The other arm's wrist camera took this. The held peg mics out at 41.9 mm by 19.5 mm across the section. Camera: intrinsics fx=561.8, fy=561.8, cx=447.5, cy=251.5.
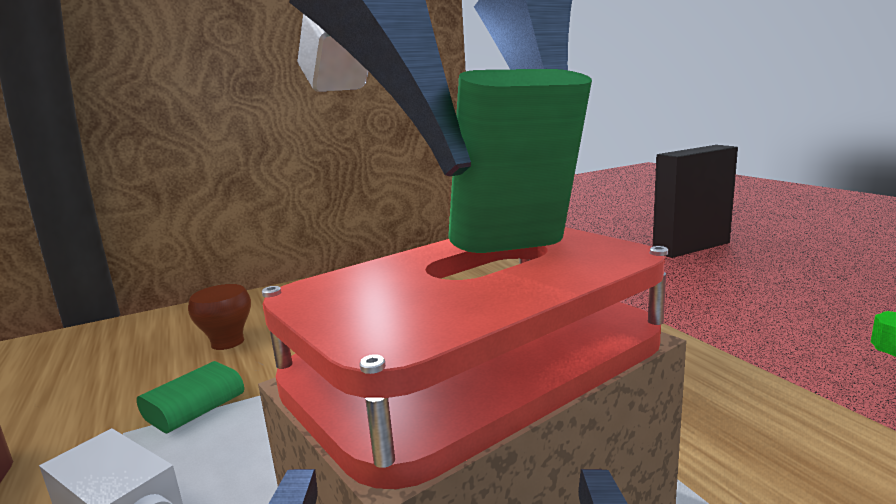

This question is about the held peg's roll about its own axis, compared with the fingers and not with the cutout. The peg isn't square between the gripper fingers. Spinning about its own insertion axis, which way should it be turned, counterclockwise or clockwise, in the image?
counterclockwise
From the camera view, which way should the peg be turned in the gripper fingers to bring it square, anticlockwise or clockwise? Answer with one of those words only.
anticlockwise
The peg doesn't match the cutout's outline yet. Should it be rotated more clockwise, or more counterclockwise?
It should be rotated more counterclockwise.
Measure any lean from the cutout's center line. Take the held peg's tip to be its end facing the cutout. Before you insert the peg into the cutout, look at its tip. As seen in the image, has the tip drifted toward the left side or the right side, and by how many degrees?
The left side, 8.0 degrees
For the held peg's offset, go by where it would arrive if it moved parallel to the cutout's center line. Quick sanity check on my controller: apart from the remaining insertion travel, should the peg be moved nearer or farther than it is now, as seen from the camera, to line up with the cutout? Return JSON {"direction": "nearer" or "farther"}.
{"direction": "nearer"}
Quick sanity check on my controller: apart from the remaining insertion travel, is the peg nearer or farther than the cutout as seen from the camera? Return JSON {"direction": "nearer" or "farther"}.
{"direction": "farther"}
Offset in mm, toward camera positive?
-13.4 mm
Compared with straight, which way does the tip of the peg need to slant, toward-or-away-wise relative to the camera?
Toward the camera
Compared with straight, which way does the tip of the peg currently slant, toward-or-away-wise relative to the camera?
Away from the camera
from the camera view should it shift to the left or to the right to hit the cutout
to the left
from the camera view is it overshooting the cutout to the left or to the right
to the right
